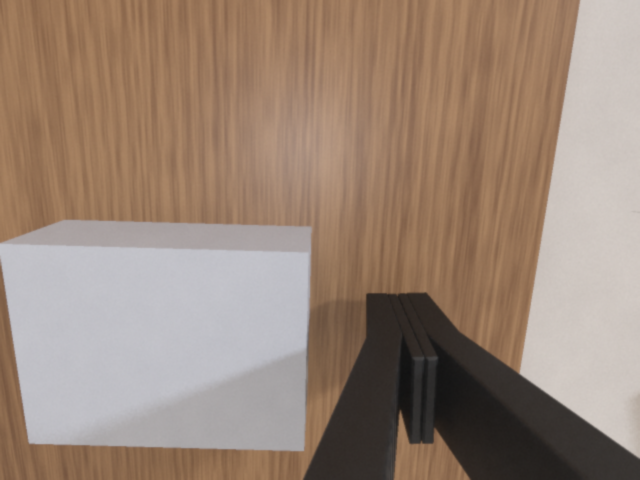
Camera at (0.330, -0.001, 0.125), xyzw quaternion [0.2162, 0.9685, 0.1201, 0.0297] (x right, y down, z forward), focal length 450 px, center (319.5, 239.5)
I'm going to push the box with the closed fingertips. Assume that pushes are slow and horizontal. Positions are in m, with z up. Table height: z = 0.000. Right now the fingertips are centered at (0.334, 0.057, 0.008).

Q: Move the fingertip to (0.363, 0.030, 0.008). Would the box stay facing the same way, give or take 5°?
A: No.

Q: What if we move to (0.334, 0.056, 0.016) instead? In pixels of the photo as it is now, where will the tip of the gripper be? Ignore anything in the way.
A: (399, 337)
